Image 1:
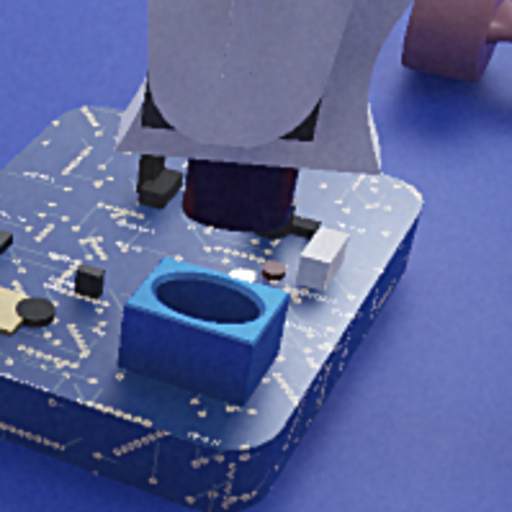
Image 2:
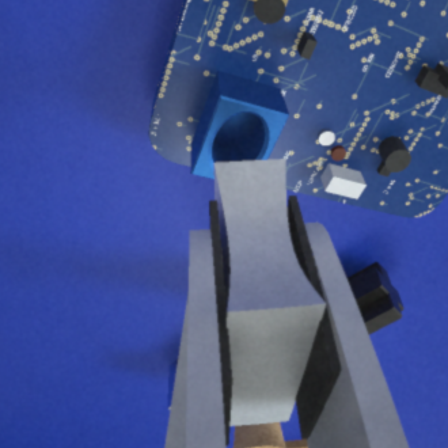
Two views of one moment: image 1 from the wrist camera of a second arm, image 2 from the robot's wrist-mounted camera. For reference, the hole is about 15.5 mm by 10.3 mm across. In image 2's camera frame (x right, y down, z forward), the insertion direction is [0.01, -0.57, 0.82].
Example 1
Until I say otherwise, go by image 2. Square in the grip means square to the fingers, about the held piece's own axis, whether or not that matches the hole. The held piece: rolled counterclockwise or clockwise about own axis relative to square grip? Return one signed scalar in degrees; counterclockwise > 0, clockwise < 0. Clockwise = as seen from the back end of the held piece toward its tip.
0
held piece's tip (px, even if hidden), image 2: (240, 200)
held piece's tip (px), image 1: (234, 214)
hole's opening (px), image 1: (207, 297)
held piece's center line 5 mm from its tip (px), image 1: (240, 182)
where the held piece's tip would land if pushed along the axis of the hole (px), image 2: (235, 154)

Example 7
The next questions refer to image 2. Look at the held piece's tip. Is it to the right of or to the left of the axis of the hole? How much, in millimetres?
0.9 mm left

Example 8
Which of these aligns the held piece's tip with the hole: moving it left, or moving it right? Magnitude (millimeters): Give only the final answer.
0.9 mm right

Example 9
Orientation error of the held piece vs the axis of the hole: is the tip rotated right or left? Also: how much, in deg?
1° left
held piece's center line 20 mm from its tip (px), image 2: (253, 288)
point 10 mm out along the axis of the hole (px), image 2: (242, 177)
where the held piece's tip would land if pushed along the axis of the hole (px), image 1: (220, 301)
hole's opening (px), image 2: (238, 146)
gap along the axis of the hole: 14.4 mm
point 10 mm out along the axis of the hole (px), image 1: (216, 238)

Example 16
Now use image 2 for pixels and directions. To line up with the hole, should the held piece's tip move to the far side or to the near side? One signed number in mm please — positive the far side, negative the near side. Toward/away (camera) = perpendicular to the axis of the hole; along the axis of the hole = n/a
-1.8
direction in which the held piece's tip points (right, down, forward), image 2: [-0.02, -0.58, 0.81]

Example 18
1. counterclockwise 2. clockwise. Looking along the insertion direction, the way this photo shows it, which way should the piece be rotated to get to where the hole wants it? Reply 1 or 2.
2
